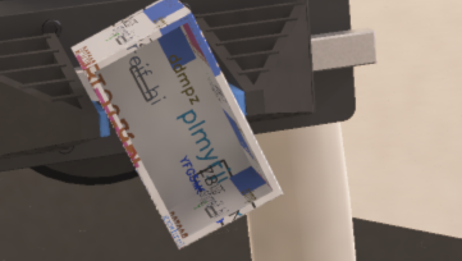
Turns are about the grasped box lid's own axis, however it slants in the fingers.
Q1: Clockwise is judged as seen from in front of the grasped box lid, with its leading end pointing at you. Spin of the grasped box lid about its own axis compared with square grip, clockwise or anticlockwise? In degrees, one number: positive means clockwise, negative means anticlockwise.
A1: -21.8
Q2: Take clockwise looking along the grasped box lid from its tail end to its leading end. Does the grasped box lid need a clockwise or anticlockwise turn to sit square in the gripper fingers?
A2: anticlockwise
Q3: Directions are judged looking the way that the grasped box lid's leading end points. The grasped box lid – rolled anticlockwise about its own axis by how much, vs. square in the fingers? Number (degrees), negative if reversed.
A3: -21.8
